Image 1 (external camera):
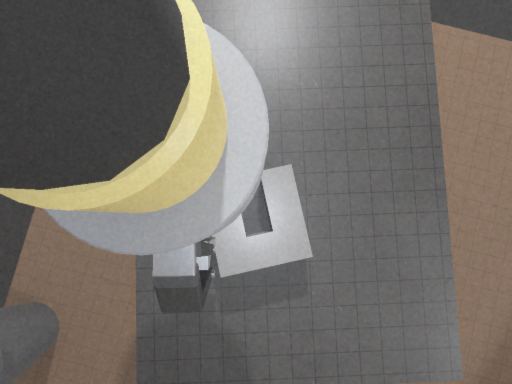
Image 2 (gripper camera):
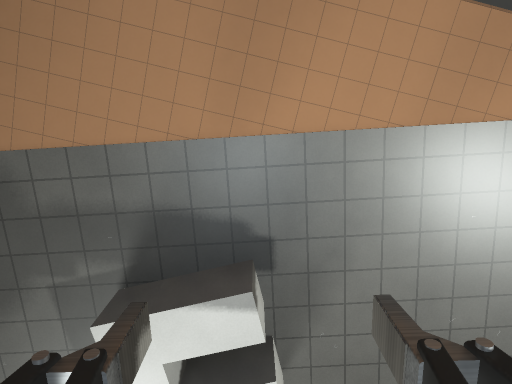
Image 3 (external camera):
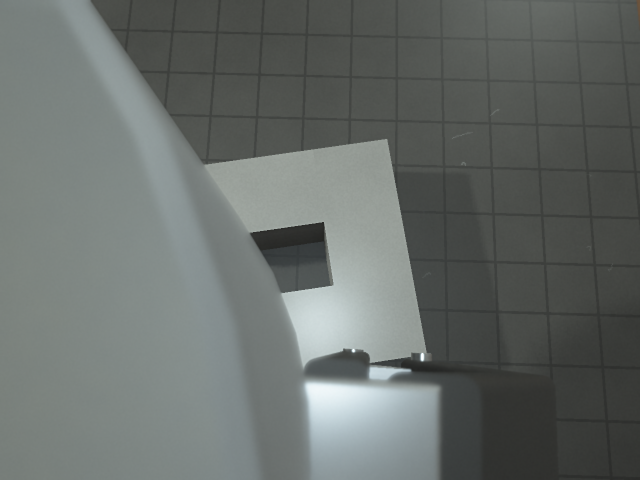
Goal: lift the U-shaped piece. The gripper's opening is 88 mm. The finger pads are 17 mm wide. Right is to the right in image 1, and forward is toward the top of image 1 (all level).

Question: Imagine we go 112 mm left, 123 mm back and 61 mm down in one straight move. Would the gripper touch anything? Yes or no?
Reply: Yes
